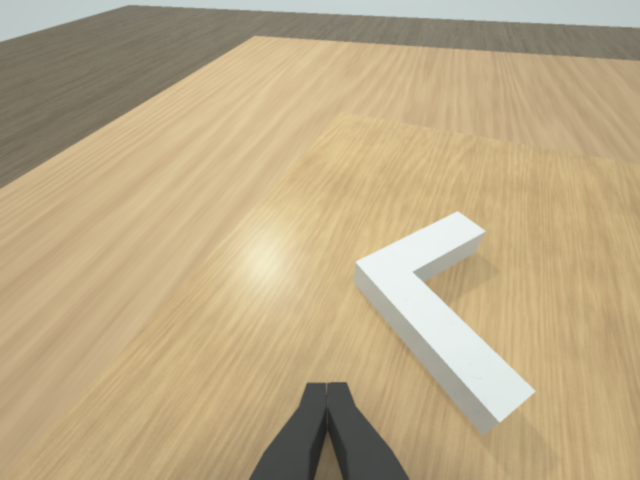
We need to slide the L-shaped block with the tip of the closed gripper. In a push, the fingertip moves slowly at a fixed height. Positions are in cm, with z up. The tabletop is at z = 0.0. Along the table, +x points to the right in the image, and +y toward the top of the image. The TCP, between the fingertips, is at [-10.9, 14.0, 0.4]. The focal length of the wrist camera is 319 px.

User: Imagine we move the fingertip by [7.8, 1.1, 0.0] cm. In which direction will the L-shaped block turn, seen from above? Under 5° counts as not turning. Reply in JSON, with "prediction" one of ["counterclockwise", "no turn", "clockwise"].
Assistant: {"prediction": "counterclockwise"}

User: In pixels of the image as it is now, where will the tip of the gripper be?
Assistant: [502, 365]

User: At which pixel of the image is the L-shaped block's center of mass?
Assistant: [429, 293]
